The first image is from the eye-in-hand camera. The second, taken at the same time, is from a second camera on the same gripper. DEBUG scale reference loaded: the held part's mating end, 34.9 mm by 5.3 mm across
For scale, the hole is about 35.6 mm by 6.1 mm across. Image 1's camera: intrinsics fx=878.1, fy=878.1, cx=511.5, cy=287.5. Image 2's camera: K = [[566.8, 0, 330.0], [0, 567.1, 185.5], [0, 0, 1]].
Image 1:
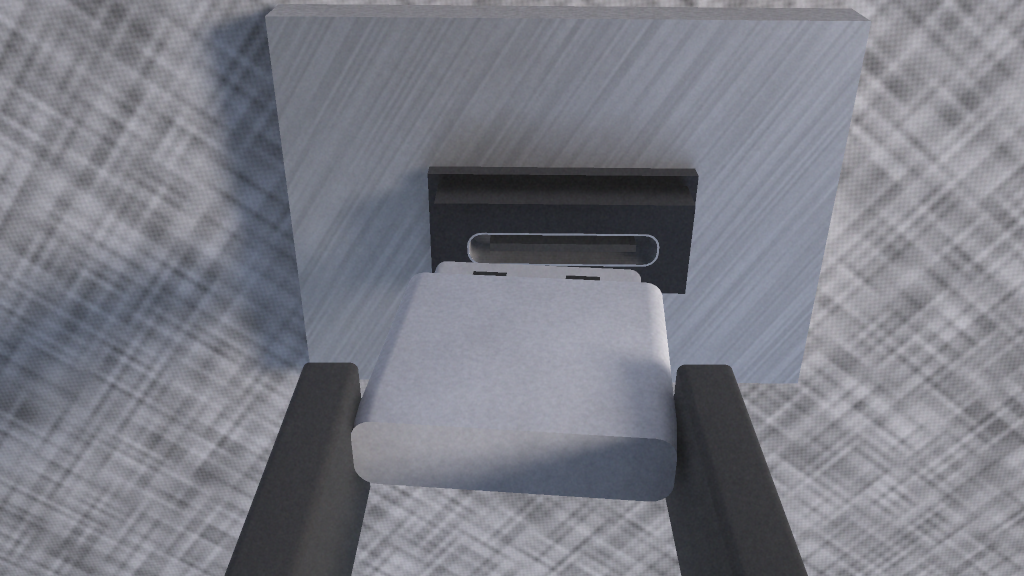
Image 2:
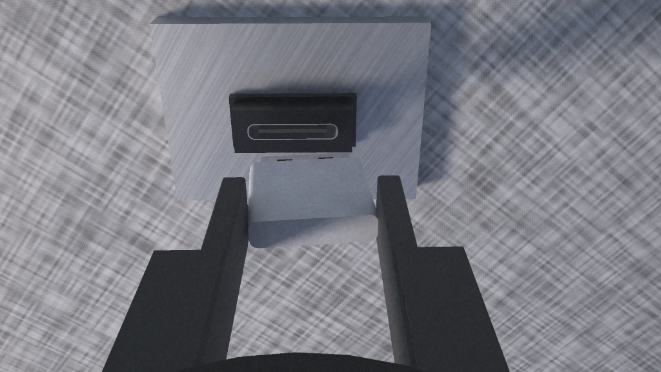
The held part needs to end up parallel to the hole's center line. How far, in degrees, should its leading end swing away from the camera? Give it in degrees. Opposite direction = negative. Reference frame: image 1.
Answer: -1
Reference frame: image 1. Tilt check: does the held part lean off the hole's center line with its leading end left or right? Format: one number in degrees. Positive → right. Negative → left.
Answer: 5
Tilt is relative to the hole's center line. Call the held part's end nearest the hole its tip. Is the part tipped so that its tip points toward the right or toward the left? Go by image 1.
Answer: Its tip points toward the right.
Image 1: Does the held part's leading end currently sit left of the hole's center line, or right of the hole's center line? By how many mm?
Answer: left, 5 mm
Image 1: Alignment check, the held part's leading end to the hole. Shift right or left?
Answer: right
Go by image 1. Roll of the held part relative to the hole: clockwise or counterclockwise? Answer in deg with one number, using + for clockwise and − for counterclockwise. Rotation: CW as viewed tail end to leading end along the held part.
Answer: 0
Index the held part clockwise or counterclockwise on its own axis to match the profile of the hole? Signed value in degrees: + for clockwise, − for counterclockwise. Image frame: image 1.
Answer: 0
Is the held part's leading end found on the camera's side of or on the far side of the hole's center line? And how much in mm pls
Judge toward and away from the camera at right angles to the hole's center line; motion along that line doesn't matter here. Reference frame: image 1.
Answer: camera's side, 4 mm
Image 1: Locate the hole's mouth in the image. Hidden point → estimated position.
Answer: [563, 249]
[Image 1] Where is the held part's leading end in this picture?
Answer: [537, 278]
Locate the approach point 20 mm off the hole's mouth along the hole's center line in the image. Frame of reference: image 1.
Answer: [568, 303]
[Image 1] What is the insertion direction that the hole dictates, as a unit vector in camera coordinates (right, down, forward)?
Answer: [0.01, -0.49, 0.87]
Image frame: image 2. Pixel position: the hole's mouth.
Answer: [292, 131]
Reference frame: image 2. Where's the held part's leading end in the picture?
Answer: [304, 160]
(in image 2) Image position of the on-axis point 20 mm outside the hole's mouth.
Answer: [290, 153]
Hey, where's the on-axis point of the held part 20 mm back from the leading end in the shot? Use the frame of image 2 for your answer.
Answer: [308, 186]
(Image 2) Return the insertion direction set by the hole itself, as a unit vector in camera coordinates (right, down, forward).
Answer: [-0.01, -0.50, 0.87]
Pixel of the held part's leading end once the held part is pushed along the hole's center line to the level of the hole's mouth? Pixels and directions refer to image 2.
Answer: [305, 140]
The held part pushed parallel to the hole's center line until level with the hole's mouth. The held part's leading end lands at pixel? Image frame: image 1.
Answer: [535, 231]
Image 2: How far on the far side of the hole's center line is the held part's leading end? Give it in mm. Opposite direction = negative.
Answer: 3
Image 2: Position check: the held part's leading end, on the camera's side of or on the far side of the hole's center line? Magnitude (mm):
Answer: far side, 3 mm
